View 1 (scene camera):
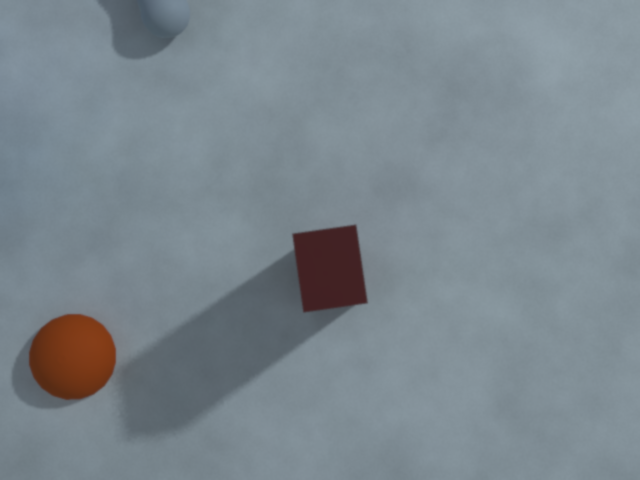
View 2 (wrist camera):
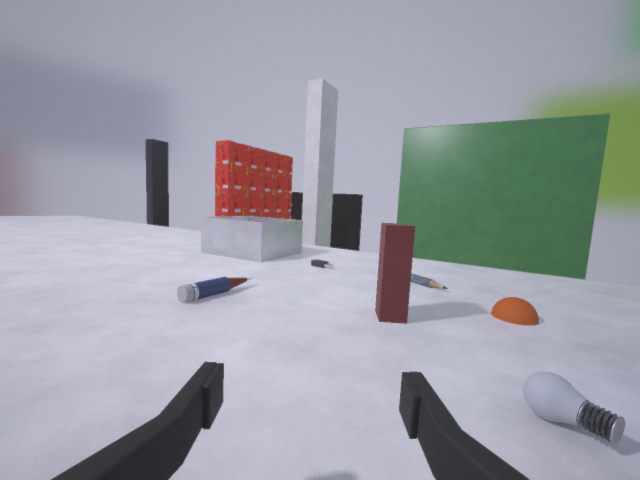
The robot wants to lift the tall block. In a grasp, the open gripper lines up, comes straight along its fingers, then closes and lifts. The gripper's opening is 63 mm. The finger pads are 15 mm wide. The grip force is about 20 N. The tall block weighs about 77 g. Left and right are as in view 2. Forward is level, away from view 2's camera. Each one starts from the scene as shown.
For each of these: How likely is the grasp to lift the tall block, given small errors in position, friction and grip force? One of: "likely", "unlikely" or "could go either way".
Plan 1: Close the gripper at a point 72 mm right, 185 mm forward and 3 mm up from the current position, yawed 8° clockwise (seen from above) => unlikely
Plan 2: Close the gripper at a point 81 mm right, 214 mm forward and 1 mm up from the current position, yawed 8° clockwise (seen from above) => likely
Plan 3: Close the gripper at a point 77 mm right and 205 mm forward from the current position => likely
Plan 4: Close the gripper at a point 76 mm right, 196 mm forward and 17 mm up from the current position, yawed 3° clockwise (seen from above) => likely
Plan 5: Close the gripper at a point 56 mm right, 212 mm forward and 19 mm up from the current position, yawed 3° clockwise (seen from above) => unlikely
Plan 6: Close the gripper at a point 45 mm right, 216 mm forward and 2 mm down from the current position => unlikely
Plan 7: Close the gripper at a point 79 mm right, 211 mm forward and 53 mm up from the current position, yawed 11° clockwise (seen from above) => could go either way
